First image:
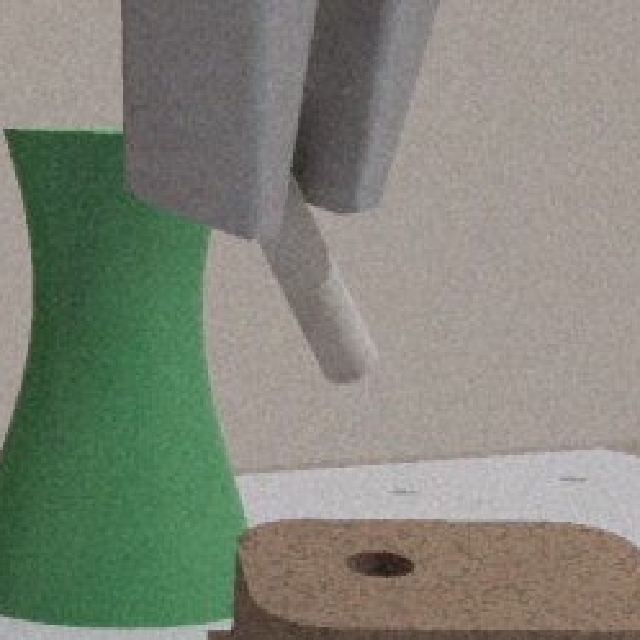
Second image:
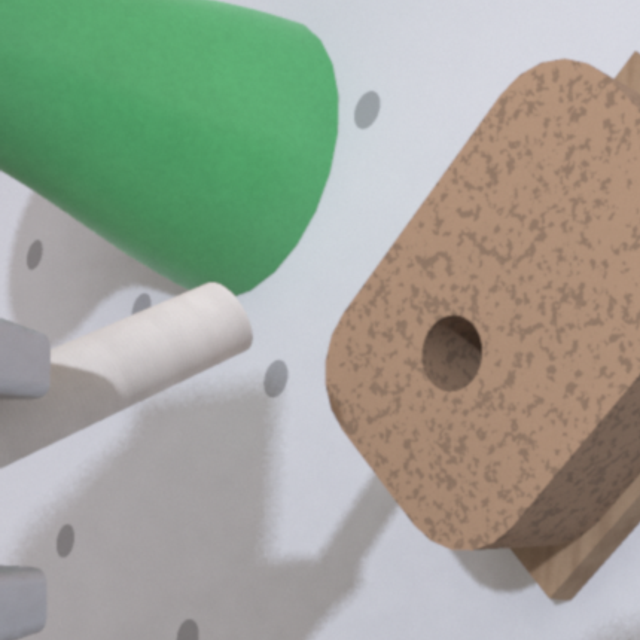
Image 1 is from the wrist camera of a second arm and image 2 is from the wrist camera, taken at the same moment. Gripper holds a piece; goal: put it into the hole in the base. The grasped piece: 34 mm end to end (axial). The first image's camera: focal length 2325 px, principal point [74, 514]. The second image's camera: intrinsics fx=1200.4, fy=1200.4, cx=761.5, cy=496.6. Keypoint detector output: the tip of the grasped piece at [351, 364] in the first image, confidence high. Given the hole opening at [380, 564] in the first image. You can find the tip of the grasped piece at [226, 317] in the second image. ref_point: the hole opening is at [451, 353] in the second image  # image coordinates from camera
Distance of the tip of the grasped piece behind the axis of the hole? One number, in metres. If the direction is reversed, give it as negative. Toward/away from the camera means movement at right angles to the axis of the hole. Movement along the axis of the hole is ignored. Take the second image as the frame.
0.006

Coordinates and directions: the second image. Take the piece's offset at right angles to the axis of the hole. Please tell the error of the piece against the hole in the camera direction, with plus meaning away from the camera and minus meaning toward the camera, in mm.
+6 mm

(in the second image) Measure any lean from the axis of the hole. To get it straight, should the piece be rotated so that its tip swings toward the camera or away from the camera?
Away from the camera

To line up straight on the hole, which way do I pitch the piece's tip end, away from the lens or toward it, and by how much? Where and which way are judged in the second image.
Away from the lens, 6°

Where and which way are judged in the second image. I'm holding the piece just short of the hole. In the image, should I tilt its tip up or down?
Down

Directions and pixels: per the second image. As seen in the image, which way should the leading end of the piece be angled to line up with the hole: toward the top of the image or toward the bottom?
bottom

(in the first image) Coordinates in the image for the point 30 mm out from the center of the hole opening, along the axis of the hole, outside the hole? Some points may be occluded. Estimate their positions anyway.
[404, 268]

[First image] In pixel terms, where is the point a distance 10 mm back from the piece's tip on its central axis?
[312, 285]

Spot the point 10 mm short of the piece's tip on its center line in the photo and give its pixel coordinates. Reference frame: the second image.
[108, 371]

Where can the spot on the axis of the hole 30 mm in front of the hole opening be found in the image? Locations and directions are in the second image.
[151, 303]

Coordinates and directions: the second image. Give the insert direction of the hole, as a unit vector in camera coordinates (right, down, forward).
[0.43, 0.00, 0.90]

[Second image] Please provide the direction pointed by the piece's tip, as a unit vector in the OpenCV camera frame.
[0.53, -0.48, 0.70]

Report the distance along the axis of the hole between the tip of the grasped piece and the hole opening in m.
0.019 m

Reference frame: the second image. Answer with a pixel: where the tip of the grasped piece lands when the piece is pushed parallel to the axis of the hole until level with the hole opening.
[400, 346]

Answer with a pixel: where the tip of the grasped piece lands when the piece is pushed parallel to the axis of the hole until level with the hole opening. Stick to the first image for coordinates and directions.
[338, 545]

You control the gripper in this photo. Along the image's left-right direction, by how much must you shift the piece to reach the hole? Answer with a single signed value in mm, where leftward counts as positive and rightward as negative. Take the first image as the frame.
-4 mm
